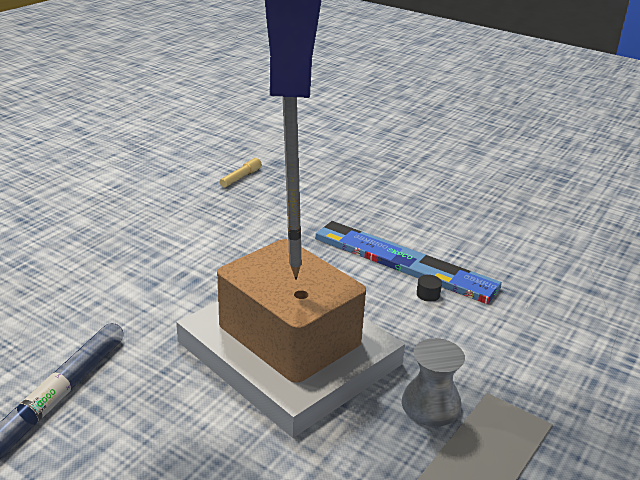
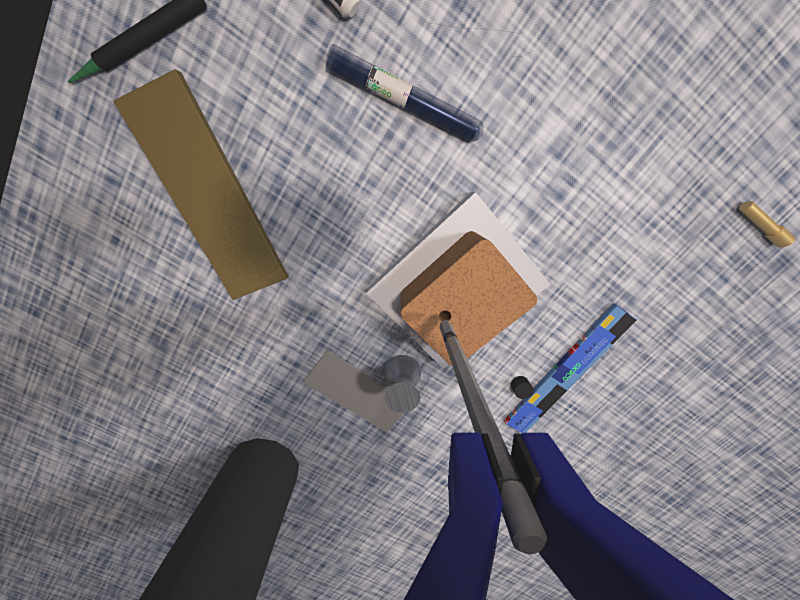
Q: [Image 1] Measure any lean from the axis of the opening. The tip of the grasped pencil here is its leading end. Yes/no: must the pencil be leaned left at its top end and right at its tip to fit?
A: no
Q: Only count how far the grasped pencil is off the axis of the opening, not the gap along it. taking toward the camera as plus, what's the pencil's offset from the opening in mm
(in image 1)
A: +3.2 mm
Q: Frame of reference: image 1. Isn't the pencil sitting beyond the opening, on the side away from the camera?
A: No
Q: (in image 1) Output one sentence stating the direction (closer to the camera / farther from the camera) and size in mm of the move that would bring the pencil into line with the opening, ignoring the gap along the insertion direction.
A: Move it 3.2 mm farther from the camera.
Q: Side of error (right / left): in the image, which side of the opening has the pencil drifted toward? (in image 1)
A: Left
